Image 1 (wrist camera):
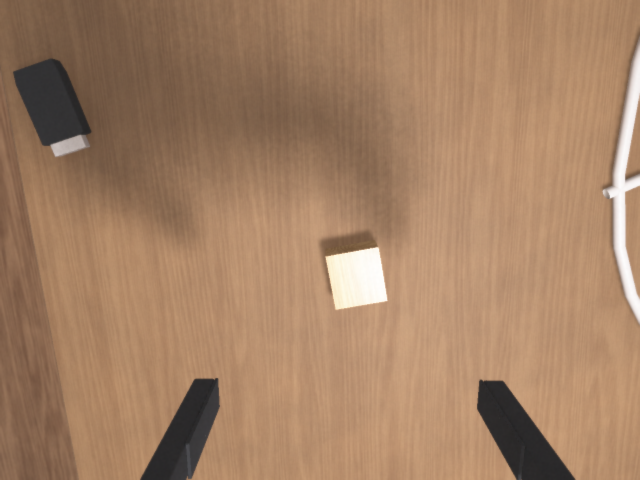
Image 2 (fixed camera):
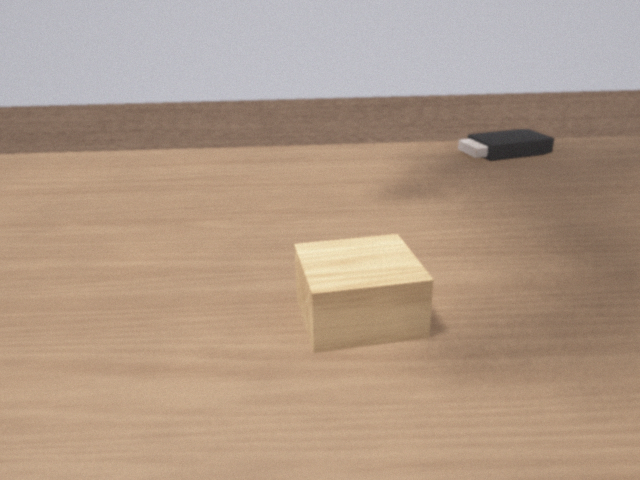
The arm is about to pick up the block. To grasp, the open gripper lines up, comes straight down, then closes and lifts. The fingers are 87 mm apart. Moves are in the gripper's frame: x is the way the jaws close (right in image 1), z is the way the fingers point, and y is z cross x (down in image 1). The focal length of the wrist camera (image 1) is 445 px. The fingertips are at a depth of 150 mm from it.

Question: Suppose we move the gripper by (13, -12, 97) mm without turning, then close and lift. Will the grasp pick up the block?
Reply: Yes.
